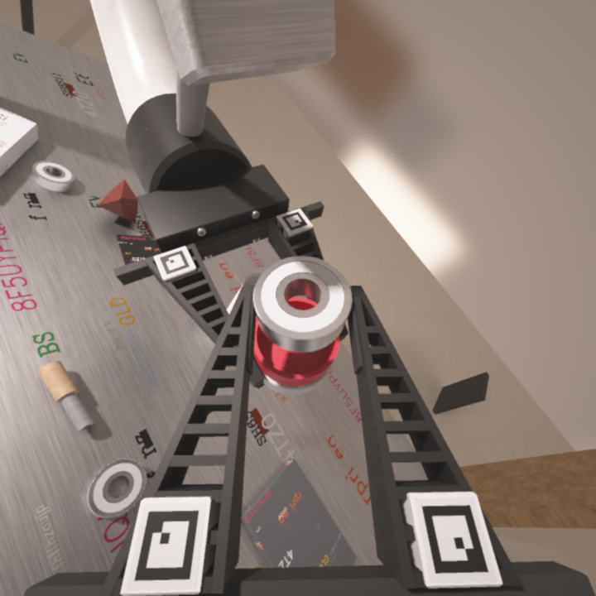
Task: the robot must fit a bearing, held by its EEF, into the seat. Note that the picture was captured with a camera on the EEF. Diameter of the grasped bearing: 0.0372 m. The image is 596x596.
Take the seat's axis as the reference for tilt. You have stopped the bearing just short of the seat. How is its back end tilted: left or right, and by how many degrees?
Left, 4°

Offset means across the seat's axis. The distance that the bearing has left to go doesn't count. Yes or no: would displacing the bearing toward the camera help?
Yes

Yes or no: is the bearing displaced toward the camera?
No

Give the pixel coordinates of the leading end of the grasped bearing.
(301, 309)

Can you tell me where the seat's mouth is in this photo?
(296, 334)

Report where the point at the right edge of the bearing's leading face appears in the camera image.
(345, 318)

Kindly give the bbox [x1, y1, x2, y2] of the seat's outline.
[256, 300, 335, 374]

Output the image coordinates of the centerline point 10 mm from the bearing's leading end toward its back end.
(302, 297)

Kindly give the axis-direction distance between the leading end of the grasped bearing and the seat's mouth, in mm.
20.6

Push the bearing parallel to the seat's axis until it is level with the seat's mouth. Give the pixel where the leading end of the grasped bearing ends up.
(296, 330)

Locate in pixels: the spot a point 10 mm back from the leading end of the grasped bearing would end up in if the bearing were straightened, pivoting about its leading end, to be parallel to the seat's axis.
(304, 297)

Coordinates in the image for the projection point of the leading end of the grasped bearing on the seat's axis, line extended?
(301, 315)
